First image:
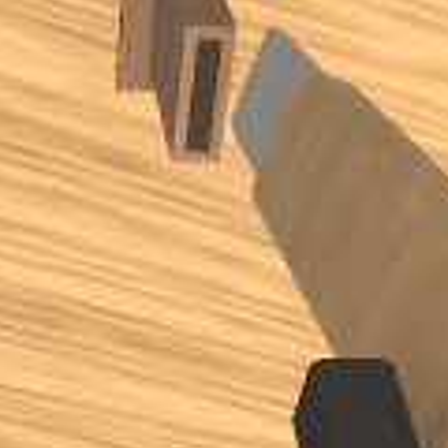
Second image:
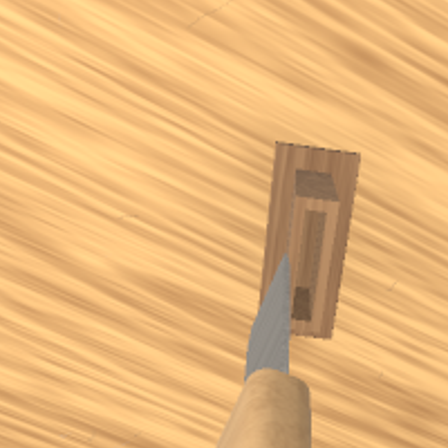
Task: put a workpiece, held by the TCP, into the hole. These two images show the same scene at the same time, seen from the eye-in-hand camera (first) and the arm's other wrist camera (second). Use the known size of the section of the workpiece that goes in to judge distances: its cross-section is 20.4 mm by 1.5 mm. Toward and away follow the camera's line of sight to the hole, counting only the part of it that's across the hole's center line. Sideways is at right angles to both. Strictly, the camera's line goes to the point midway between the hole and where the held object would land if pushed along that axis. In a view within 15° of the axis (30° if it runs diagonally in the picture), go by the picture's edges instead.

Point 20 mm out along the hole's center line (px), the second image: [309, 293]
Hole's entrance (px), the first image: [203, 97]
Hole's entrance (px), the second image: [308, 267]
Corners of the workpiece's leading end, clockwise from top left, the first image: [268, 25], [272, 26], [234, 121], [230, 120]
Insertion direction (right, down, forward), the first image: [0.02, -0.55, 0.83]
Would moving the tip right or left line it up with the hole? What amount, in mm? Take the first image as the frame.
Left, 10 mm
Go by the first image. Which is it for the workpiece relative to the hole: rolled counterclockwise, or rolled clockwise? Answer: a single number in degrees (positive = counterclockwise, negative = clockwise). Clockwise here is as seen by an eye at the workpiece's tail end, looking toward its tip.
-16
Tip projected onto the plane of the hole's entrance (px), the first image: [249, 69]
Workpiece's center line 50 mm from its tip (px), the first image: [309, 152]
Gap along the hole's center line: 2 mm
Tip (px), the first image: [251, 73]
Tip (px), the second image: [269, 291]
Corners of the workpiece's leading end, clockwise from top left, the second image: [284, 253], [287, 254], [255, 327], [252, 326]
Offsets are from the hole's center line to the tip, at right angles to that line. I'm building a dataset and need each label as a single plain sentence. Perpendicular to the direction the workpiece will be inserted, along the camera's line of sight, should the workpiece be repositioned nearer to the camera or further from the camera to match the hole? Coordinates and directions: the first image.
It should be repositioned further from the camera.
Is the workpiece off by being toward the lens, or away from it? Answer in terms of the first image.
Toward the lens, 2 mm.
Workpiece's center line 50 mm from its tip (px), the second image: [261, 429]
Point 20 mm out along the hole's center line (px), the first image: [219, 147]
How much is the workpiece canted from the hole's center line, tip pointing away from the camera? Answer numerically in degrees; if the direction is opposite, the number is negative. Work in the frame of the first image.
11
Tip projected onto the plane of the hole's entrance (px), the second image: [269, 289]
